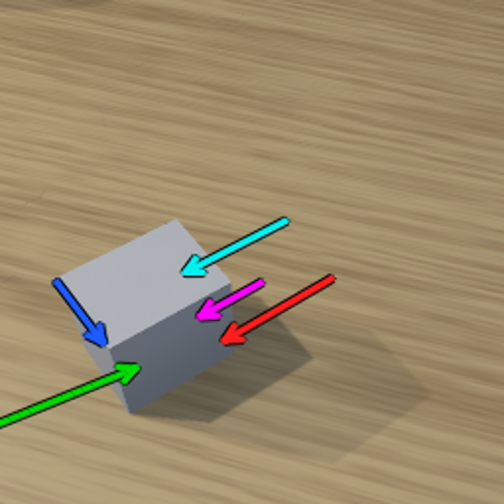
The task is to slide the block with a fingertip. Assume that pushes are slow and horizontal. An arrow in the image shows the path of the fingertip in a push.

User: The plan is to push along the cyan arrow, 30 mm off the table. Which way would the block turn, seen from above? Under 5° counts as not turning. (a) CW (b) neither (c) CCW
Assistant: b
